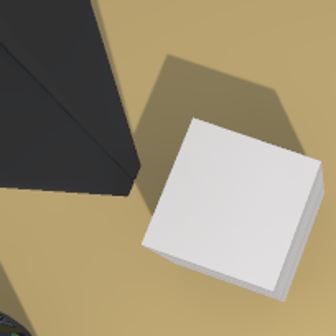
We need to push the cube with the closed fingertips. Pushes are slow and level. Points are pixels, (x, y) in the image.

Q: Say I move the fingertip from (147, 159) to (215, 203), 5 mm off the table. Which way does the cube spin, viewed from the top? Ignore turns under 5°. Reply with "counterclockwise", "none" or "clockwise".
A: none
